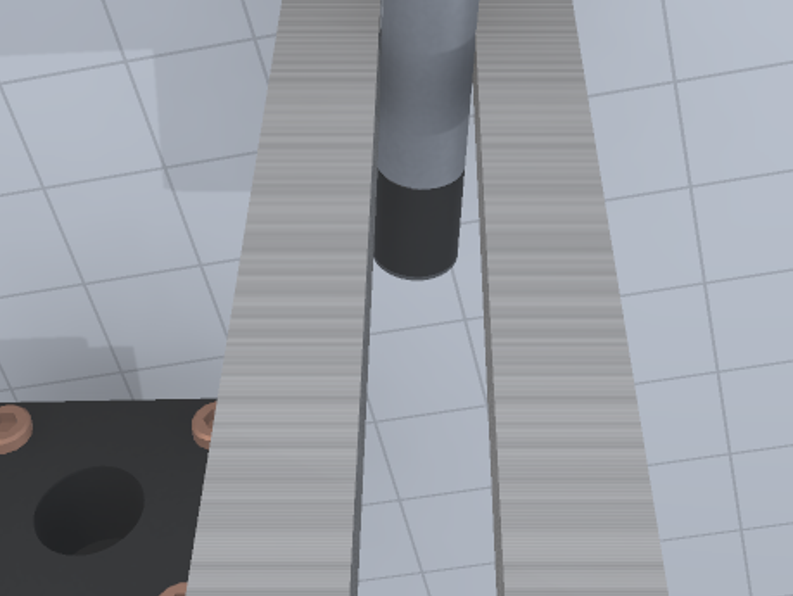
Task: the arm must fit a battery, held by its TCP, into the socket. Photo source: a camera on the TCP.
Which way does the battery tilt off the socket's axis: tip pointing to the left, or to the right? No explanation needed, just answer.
Left
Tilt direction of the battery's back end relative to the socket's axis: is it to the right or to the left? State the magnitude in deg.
Right, 4.8°
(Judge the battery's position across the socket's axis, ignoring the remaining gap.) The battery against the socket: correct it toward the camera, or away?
toward the camera
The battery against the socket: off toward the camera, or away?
away
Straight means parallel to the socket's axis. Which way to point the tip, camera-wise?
Toward the camera.
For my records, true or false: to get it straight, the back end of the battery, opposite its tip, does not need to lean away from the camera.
False
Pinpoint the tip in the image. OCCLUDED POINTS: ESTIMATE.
(414, 253)
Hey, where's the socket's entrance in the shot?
(89, 509)
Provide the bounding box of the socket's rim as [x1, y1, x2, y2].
[33, 466, 144, 555]
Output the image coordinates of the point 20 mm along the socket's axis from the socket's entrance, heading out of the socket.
(63, 389)
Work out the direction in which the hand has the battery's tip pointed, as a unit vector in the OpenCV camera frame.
[-0.05, 0.87, 0.48]
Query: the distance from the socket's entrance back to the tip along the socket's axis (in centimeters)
2.65 cm
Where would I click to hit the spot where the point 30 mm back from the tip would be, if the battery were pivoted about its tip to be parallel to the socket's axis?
(404, 43)
